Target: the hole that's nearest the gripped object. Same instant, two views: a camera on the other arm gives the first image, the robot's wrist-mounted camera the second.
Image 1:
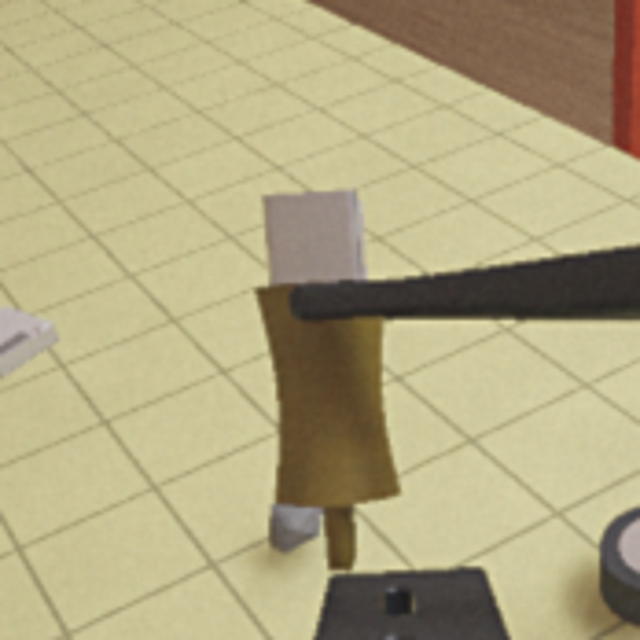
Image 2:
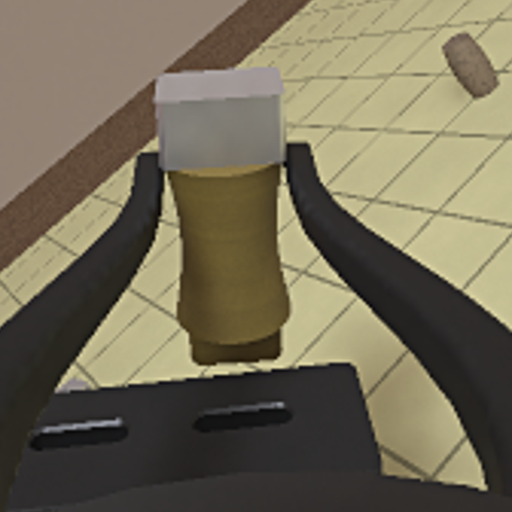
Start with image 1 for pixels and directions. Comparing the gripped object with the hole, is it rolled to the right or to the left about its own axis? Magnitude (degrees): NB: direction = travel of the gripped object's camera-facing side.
1° left
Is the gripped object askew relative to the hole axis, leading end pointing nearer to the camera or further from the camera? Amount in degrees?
1° nearer
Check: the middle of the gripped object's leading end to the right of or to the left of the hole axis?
left
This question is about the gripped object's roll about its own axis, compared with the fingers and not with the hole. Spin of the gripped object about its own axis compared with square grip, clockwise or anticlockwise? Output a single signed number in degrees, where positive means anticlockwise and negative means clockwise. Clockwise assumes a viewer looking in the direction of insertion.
0
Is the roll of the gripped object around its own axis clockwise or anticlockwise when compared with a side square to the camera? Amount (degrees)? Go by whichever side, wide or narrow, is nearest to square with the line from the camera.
5° clockwise
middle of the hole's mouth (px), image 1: (397,600)
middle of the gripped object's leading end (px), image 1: (343,562)
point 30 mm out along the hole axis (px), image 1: (389,444)
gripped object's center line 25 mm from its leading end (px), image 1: (332,429)
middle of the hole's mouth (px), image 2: (242,417)
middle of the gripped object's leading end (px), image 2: (237,356)
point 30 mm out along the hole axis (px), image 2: (230,300)
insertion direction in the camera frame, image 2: [0.08, 0.92, 0.39]
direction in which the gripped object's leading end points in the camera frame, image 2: [0.05, 0.93, 0.37]
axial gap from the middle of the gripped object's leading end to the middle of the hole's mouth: 8.1 mm
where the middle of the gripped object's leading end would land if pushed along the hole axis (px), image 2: (239,385)
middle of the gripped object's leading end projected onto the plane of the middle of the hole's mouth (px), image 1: (346,602)
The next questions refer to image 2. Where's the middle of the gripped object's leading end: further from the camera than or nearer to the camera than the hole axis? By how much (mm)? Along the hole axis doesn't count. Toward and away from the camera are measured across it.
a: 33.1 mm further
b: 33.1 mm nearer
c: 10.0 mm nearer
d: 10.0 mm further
d
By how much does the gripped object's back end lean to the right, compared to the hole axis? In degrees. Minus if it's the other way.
1
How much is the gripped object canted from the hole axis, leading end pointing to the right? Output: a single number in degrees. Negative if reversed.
-1
